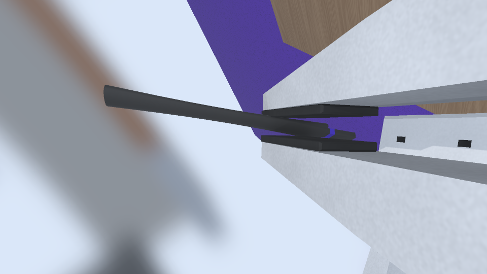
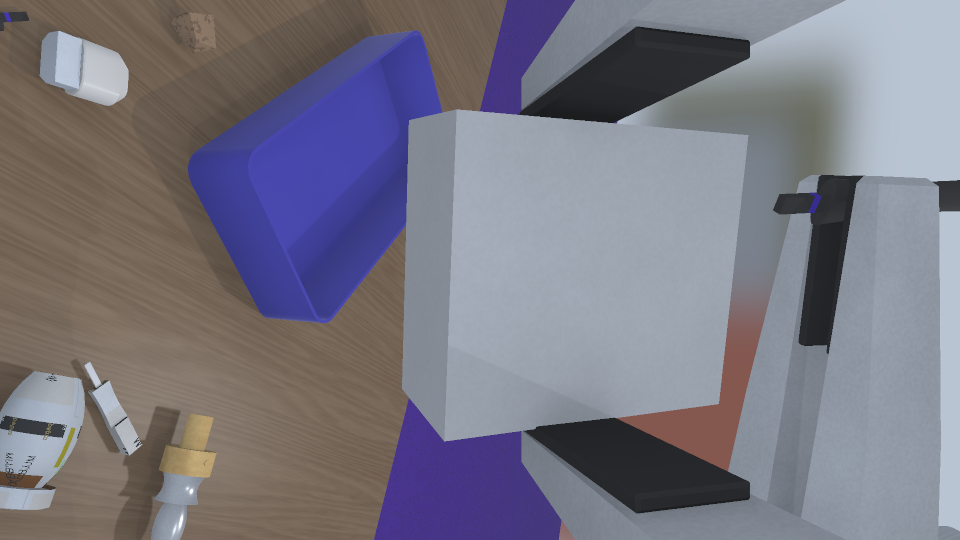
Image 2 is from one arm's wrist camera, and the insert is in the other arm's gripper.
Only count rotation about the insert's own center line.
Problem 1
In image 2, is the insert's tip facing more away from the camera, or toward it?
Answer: toward

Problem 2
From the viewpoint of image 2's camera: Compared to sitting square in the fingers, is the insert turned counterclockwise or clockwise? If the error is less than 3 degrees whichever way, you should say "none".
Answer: clockwise

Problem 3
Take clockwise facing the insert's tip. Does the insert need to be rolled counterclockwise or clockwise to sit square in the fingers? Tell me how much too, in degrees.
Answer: counterclockwise, 22.3 degrees

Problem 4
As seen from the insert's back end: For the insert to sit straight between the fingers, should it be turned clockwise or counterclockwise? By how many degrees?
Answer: clockwise, 22.3 degrees

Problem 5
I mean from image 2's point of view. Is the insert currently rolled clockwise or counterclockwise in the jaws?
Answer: clockwise
